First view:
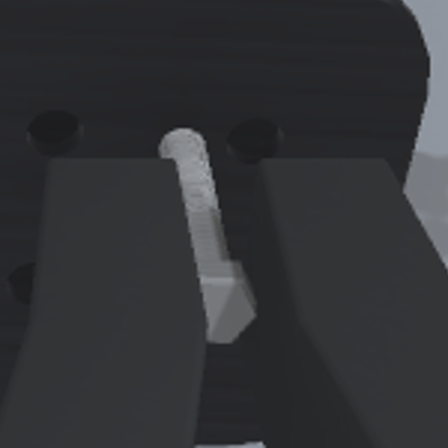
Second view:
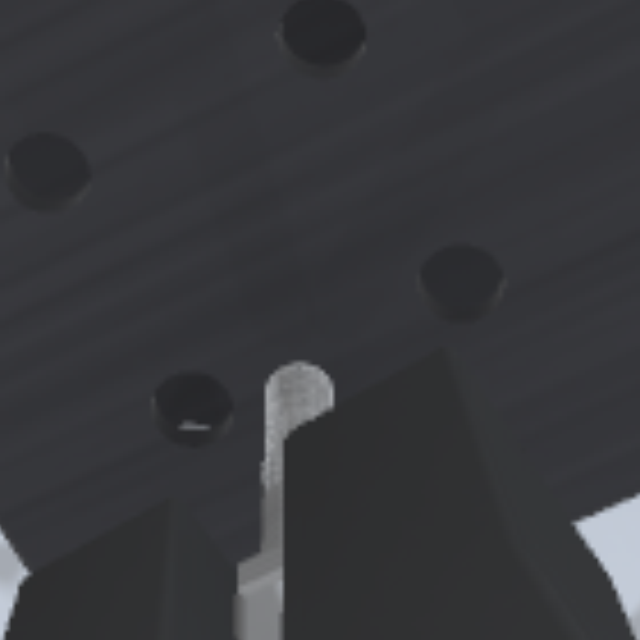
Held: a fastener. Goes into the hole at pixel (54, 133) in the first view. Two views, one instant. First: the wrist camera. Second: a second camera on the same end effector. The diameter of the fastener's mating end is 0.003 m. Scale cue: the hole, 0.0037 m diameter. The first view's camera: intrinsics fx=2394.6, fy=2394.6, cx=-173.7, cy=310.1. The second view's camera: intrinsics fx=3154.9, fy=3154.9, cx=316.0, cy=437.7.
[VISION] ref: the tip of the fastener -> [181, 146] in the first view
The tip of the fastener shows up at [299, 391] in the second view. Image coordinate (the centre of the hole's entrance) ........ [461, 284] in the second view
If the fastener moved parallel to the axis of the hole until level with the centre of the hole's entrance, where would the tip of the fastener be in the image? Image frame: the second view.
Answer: [302, 372]

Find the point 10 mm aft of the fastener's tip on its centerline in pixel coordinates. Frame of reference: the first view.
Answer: [198, 231]

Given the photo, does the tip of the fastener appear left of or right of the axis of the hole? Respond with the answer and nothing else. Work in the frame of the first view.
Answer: right

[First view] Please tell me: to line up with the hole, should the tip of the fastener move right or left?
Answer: left

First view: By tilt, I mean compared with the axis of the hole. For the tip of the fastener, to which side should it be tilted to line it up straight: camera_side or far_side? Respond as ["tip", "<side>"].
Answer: ["tip", "camera_side"]

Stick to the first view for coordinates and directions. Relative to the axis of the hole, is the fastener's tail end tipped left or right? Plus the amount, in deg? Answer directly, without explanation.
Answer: left, 1°

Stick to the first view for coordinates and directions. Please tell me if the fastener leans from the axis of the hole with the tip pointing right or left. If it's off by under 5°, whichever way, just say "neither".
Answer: neither

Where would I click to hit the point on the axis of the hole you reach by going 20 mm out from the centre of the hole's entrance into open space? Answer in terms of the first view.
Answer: [83, 323]

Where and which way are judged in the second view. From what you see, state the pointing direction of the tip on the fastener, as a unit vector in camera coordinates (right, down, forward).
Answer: [0.00, -0.48, 0.88]

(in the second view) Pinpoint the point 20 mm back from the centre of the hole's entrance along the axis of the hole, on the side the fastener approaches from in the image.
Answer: [454, 503]

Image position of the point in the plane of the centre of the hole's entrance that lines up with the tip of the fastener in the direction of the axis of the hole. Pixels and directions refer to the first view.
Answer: [178, 130]
